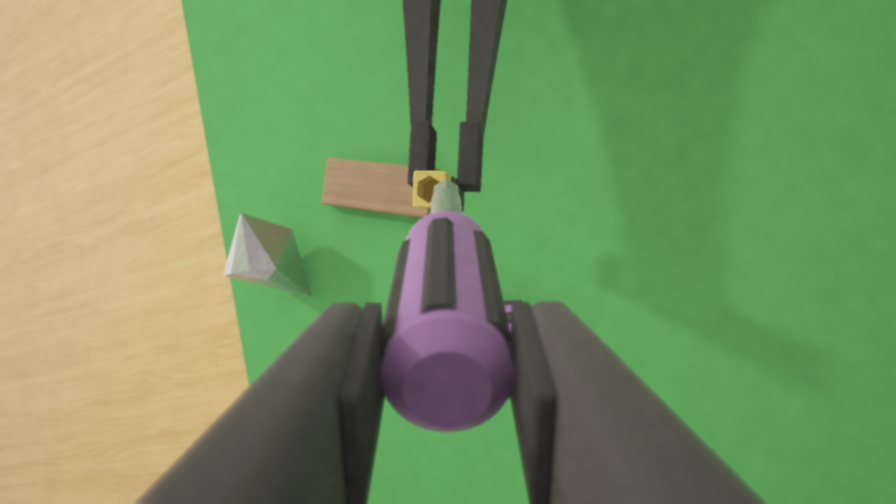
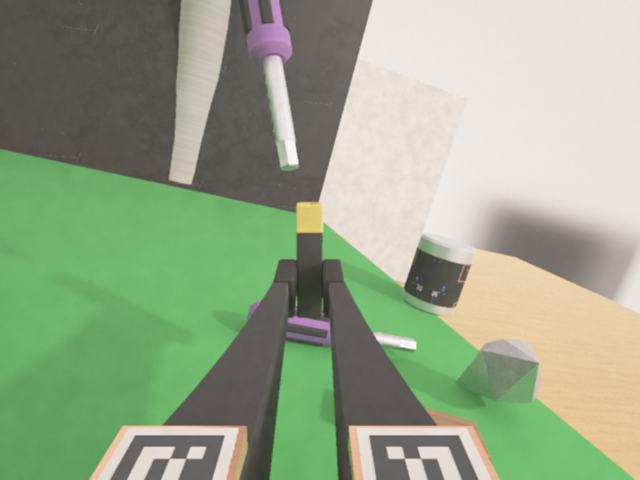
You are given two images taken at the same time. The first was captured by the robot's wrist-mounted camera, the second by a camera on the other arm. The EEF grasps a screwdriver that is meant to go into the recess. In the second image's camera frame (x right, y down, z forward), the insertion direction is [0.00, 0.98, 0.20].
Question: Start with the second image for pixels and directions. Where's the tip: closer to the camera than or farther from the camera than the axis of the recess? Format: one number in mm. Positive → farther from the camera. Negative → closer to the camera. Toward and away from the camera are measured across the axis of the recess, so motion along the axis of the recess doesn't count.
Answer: 2

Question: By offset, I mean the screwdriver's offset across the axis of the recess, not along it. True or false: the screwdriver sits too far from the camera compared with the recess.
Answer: True

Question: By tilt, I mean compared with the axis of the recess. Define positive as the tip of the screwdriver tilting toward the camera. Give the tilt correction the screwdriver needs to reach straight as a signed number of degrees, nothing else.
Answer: -18

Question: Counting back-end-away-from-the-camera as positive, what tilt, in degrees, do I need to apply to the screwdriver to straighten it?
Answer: -18 degrees

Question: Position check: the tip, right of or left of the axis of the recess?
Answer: left

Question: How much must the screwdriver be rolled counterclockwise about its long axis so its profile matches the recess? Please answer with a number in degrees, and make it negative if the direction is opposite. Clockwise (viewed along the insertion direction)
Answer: -1

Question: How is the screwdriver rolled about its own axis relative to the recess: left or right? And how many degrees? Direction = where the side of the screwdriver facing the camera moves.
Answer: right, 1°

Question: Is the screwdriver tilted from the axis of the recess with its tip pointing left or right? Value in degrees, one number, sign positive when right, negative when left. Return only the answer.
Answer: 9

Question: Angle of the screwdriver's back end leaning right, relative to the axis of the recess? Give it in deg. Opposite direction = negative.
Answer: -9
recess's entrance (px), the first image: [429, 189]
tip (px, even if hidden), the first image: [446, 192]
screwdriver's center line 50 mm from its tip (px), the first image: [446, 257]
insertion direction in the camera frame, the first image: [0.16, -0.03, 0.99]
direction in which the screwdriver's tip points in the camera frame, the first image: [0.00, -0.34, 0.94]
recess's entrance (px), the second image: [309, 203]
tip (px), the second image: [290, 168]
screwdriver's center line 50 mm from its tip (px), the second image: [269, 46]
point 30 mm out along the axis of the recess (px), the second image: [309, 122]
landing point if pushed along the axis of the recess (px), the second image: [290, 203]
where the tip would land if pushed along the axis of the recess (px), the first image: [453, 194]
